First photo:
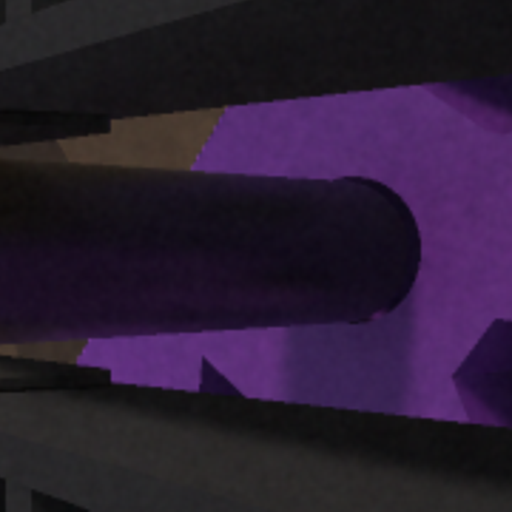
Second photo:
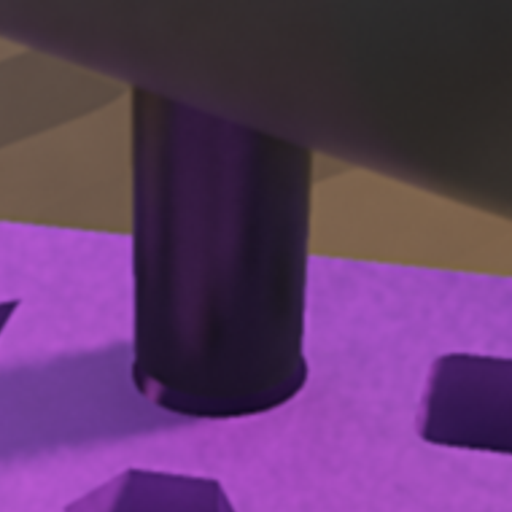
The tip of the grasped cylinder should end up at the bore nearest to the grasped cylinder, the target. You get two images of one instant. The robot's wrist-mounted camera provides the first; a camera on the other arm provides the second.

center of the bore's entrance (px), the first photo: [350, 250]
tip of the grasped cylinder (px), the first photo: [339, 251]
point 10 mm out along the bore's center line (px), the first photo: [306, 250]
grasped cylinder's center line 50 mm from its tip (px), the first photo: [99, 251]
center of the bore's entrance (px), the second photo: [219, 369]
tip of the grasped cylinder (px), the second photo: [218, 347]
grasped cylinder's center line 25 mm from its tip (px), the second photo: [222, 136]
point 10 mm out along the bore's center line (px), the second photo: [219, 287]
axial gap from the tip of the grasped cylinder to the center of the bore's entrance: 2.9 mm
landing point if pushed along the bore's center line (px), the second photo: [218, 370]
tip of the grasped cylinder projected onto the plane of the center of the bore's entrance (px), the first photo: [352, 251]
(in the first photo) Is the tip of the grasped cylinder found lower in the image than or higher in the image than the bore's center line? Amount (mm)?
lower, 0.2 mm
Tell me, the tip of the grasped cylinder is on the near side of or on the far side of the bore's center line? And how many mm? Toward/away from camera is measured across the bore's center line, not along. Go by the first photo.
near side, 0.2 mm
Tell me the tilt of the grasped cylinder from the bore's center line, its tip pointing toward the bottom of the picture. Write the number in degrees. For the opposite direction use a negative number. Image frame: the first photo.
0.1
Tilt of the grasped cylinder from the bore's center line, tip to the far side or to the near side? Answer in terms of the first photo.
far side
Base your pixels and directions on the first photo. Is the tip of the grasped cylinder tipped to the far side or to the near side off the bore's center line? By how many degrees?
far side, 3.4 degrees
